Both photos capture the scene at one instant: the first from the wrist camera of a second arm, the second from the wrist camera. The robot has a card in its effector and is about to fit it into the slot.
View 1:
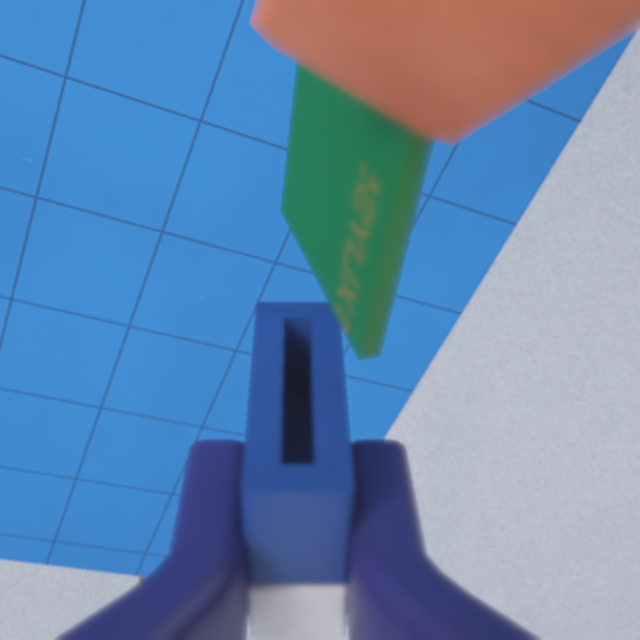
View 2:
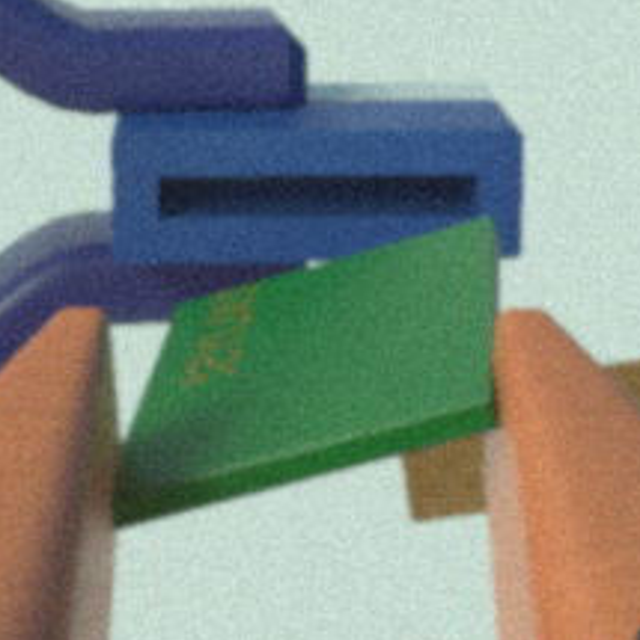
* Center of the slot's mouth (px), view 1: [297, 382]
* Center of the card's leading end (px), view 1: [324, 277]
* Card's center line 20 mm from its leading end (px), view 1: [355, 96]
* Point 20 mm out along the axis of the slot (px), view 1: [297, 221]
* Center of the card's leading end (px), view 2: [337, 272]
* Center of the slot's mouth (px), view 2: [318, 196]
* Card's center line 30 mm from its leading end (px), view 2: [300, 452]
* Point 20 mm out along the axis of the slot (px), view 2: [333, 258]
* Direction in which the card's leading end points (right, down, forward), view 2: [0.09, -0.28, 0.96]
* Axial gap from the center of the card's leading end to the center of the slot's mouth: 13.2 mm
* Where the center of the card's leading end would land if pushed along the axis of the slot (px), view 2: [326, 230]
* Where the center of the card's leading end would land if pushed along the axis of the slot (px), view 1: [322, 378]
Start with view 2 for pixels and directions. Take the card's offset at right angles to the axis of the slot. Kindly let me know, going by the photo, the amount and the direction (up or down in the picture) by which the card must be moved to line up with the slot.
Up, 2.8 mm
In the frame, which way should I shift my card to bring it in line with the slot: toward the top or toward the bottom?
top
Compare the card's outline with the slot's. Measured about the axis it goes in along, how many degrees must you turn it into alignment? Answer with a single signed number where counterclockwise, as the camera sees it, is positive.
-19 degrees
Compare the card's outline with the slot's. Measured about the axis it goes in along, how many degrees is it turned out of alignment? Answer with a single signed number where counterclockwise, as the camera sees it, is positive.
+19 degrees
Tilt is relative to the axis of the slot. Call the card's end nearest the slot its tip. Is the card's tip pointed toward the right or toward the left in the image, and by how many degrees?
Toward the right, 8°
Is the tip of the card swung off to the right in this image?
Yes.
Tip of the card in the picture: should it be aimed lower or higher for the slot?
lower
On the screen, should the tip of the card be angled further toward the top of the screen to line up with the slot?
No
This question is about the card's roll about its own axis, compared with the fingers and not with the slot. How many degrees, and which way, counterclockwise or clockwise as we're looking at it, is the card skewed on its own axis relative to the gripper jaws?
19 degrees counterclockwise
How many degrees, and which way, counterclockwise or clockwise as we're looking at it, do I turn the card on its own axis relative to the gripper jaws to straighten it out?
19 degrees clockwise
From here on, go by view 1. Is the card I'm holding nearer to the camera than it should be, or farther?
It's farther than it should be.
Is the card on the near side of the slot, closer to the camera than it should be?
No
